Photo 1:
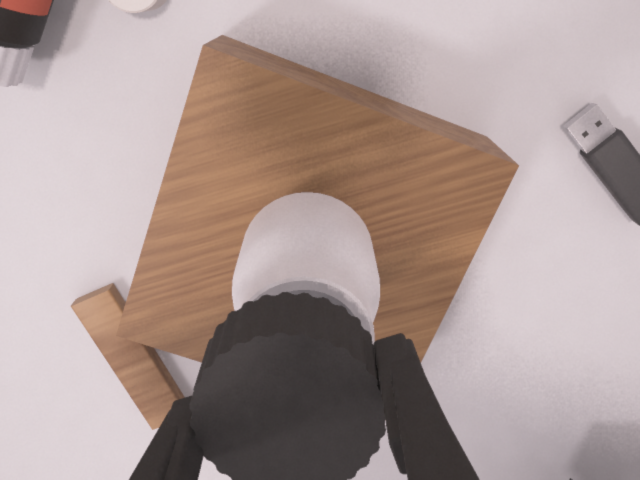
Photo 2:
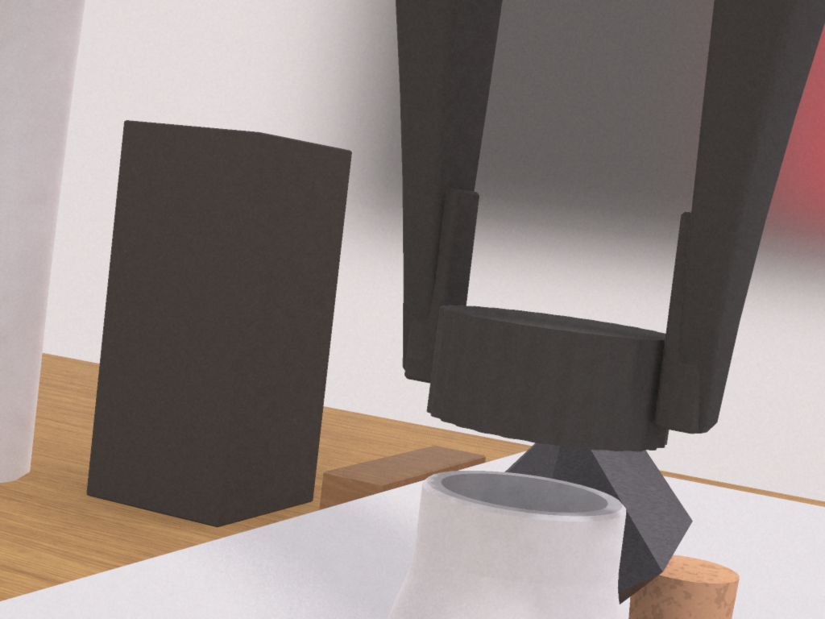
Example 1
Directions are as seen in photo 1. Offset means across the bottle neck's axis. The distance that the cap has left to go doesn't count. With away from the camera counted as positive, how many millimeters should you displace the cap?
-0.7 mm
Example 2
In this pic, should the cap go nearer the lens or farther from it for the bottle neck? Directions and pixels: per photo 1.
Nearer
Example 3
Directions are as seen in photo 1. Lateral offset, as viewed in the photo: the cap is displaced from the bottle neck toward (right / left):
Left
